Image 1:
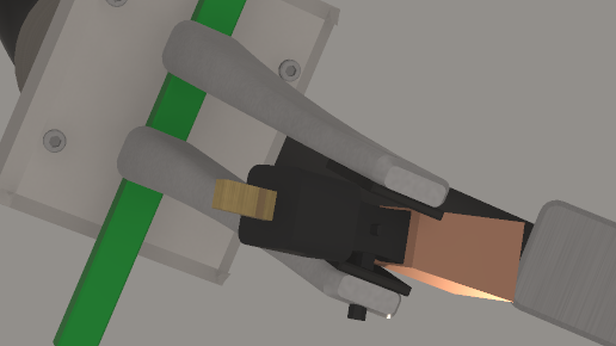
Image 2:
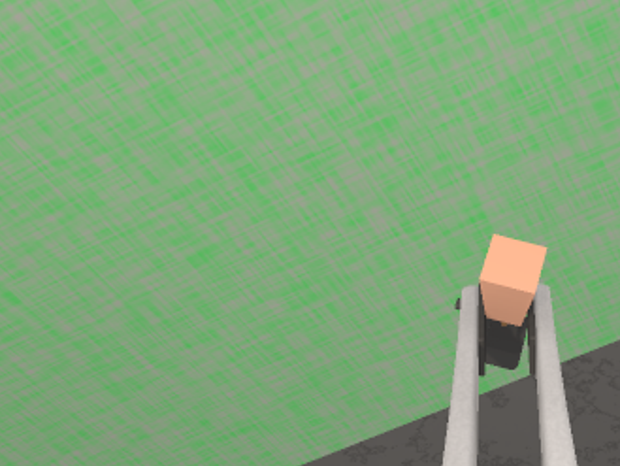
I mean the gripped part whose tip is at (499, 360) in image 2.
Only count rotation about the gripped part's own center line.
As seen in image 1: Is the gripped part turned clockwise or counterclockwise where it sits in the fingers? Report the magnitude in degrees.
16° counterclockwise
